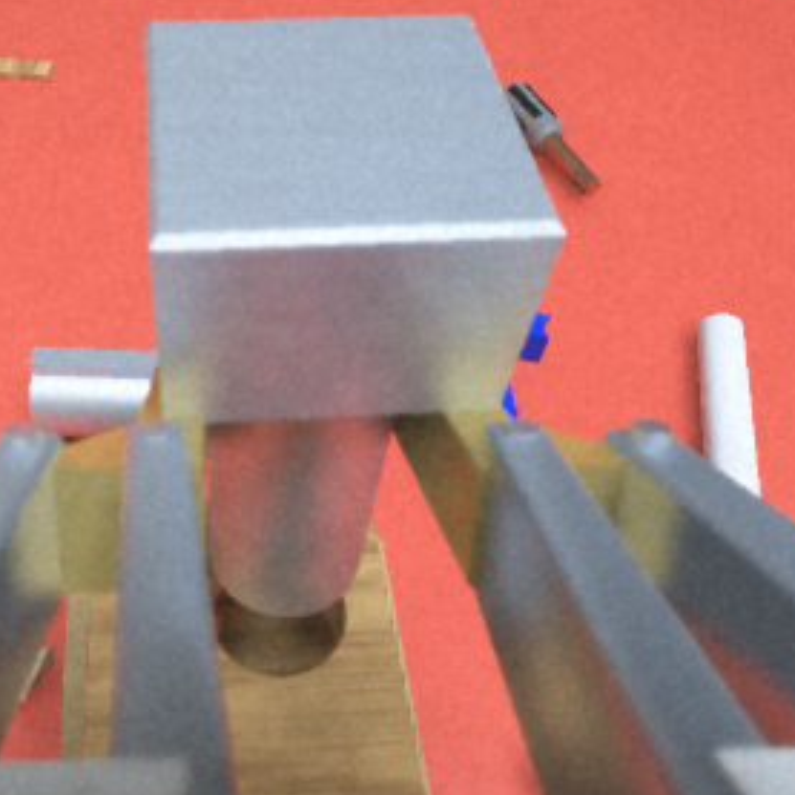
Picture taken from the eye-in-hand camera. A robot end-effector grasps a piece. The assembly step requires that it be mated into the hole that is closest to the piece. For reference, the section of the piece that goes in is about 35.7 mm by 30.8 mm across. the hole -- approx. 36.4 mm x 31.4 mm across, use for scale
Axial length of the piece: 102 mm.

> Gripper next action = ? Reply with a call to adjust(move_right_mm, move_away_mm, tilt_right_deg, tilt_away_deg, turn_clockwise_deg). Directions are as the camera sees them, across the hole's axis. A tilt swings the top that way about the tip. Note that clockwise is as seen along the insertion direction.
adjust(0.1, -0.3, 0, 0, 0)
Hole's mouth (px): (277, 610)
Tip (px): (284, 547)
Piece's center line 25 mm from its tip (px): (292, 479)
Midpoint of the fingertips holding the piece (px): (298, 379)
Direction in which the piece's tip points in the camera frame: [-0.02, 0.62, 0.79]
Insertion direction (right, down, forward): [-0.02, 0.61, 0.79]
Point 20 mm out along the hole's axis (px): (282, 568)
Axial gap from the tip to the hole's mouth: 28.5 mm
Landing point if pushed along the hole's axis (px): (277, 609)
